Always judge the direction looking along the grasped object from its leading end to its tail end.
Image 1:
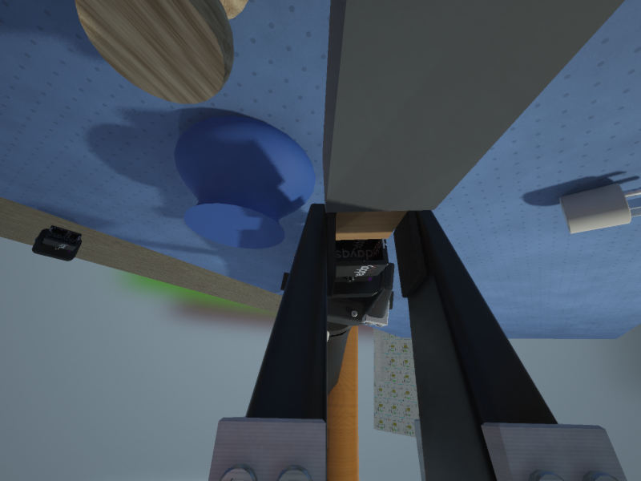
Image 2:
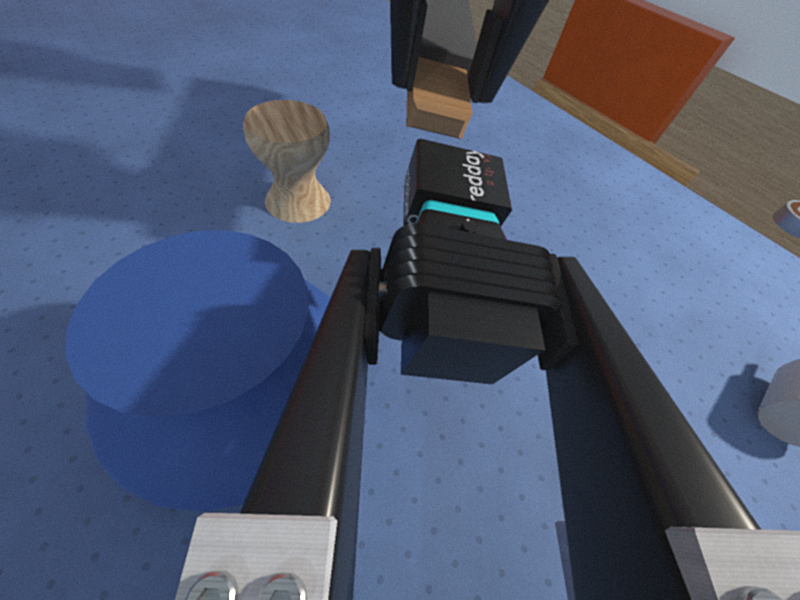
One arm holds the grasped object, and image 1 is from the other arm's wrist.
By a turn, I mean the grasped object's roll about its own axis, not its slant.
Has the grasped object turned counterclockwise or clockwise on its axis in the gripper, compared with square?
Counterclockwise
